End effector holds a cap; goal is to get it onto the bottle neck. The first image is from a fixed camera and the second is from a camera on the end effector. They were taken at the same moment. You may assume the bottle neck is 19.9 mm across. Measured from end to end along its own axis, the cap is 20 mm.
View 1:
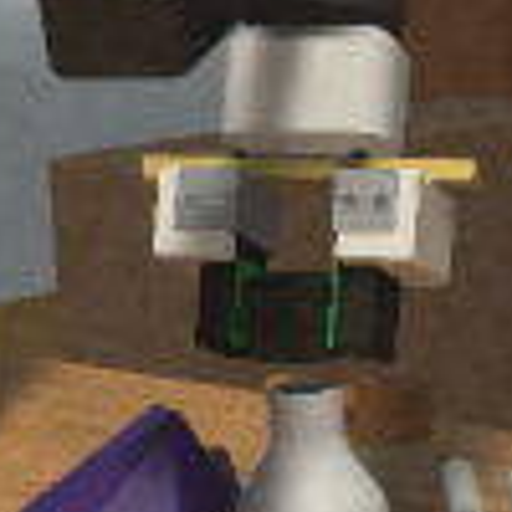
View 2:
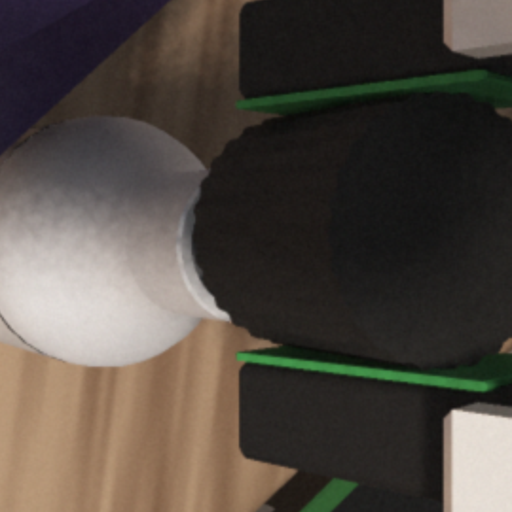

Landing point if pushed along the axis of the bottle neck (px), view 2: (240, 230)
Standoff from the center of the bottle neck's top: 0.92 cm
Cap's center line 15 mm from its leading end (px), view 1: (293, 298)
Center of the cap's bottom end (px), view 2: (292, 230)

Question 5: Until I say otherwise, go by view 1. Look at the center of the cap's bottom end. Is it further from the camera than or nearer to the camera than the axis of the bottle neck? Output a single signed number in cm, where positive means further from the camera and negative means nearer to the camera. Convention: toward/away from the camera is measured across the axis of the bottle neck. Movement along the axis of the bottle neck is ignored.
-0.04
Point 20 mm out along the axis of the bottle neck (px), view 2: (376, 248)
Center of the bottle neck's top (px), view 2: (248, 244)
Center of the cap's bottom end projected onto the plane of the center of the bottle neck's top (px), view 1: (297, 388)
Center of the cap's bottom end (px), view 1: (296, 354)
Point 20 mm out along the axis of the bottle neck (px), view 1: (302, 313)
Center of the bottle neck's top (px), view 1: (305, 387)

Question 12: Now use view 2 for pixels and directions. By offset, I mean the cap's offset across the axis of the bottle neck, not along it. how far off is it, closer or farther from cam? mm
closer, 1.2 mm

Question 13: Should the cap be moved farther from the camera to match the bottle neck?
Yes
